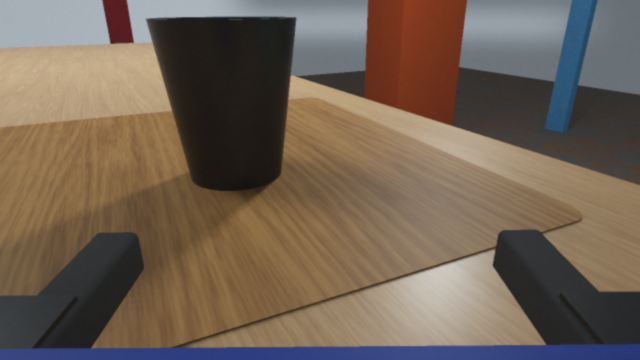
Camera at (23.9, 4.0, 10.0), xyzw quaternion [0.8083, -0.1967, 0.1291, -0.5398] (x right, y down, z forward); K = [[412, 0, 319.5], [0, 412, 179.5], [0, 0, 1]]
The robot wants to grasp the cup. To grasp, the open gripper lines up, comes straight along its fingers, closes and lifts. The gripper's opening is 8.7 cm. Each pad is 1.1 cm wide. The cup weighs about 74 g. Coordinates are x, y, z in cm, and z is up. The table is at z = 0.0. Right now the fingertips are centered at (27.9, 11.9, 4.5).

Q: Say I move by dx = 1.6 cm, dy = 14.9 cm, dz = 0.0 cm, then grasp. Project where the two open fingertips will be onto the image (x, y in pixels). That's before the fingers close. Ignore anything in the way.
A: (147, 116) and (301, 115)

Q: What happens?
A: It slips out as the fingers close.
